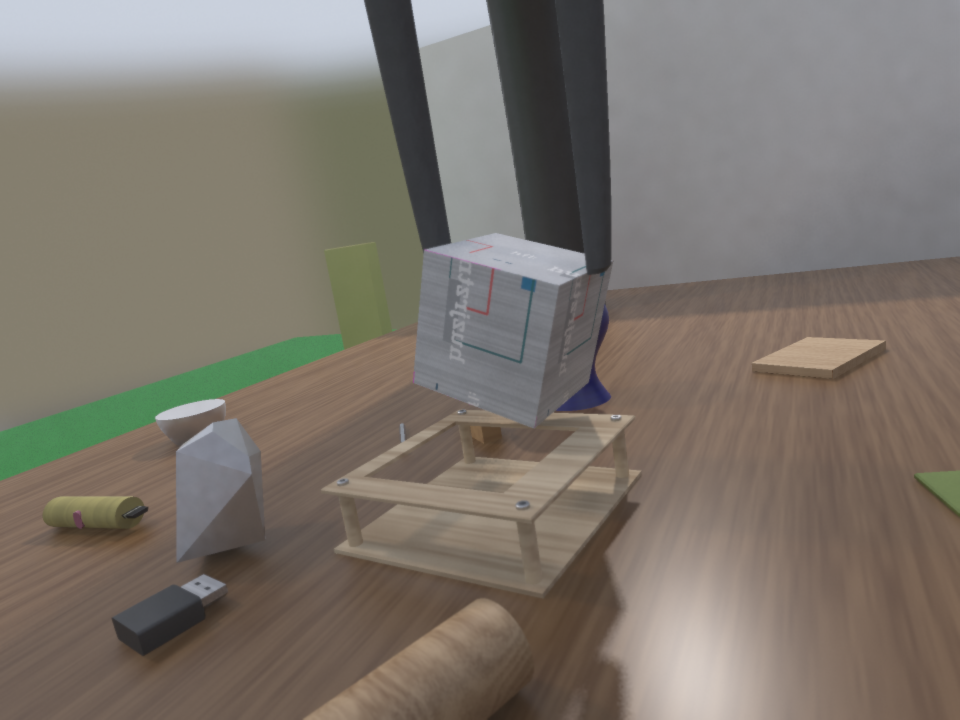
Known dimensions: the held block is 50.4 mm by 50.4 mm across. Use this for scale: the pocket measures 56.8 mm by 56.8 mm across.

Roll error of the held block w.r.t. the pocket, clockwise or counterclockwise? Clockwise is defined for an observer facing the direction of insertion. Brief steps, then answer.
Across its leading end, its midline runs from (449, 363) to (563, 403)
Matched to the pocket, that would run from (450, 362) to (562, 404)
So it's rolled about 2° counterclockwise
=> counterclockwise
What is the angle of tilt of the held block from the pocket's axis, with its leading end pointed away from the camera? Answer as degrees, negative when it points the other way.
12
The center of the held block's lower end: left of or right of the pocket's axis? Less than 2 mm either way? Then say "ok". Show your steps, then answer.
Leading end at (504, 382), pocket at (475, 451)
Gap along the axis ≈ 17.9 mm
Pushed straight in, it lands at (510, 426)
Its miss has a component of 39.1 px right
Scale that way ≈ 2.66 px/mm
Offset = 39.1 / 2.66 = 14.7 mm
=> right
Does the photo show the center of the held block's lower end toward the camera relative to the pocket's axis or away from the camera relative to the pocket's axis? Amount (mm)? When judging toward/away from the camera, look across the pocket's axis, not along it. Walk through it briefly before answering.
Leading end at (504, 382), pocket at (475, 451)
Gap along the axis ≈ 17.9 mm
Pushed straight in, it lands at (510, 426)
Its miss has a component of 19.0 px away from the camera
Scale that way ≈ 0.88 px/mm
Offset = 19.0 / 0.88 = 21.6 mm
=> 21.6 mm away
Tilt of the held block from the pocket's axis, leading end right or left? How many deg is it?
15 degrees left
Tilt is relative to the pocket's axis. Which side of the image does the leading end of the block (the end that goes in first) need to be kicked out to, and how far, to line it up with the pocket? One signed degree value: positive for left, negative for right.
-15°
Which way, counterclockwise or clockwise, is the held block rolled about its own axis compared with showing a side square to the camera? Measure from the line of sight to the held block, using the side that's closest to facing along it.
clockwise
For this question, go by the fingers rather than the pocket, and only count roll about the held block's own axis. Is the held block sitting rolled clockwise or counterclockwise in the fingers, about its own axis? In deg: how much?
5 degrees clockwise
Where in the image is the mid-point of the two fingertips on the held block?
(518, 281)
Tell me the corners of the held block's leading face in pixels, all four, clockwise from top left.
(412, 382), (481, 347), (588, 382), (534, 428)
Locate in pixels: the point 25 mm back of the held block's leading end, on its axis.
(513, 321)
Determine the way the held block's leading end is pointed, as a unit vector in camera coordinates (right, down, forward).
[-0.12, 0.92, 0.39]
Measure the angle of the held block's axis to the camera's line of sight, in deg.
66
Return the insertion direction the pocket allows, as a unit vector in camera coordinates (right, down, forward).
[0.15, 0.97, 0.21]
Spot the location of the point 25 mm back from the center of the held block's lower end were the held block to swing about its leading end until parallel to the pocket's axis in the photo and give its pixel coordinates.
(494, 319)
